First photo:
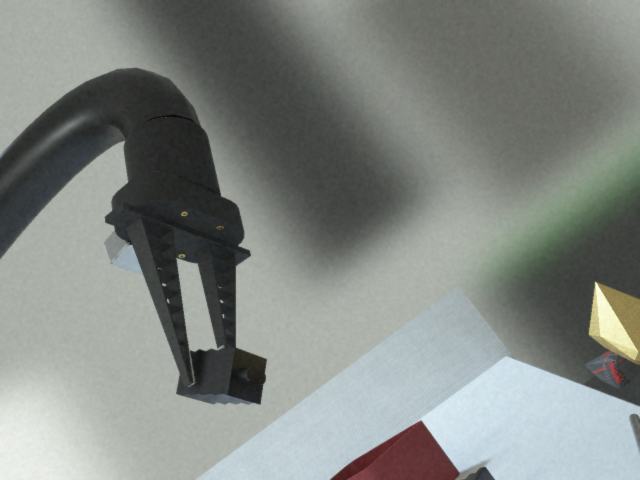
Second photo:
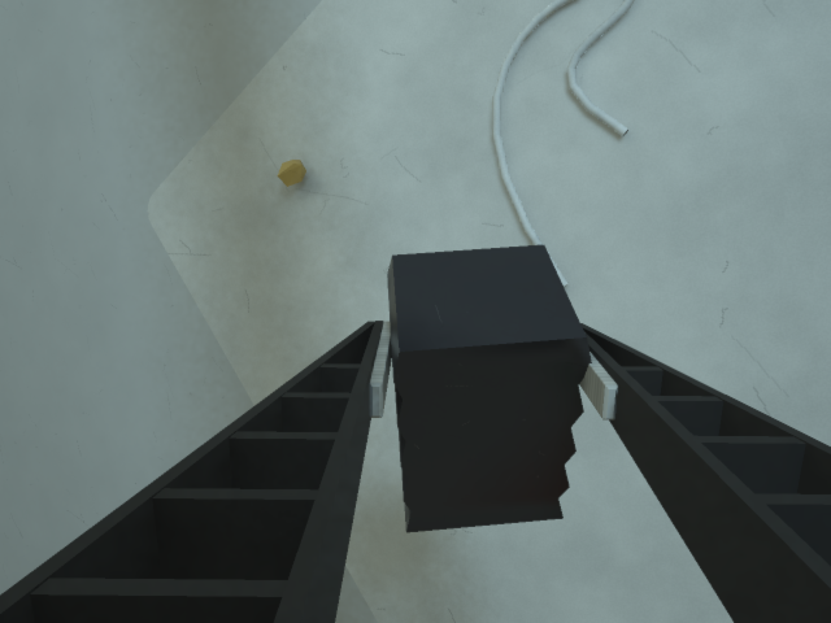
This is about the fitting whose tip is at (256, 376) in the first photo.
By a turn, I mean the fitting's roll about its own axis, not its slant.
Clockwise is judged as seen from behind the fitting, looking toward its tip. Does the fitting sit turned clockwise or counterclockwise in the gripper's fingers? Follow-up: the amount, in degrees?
4.9° counterclockwise

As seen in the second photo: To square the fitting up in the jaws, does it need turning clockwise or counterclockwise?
clockwise

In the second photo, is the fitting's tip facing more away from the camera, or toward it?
away

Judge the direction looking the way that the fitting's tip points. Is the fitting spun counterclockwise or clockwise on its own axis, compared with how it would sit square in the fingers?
counterclockwise

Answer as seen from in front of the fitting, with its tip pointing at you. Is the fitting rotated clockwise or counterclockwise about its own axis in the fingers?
clockwise
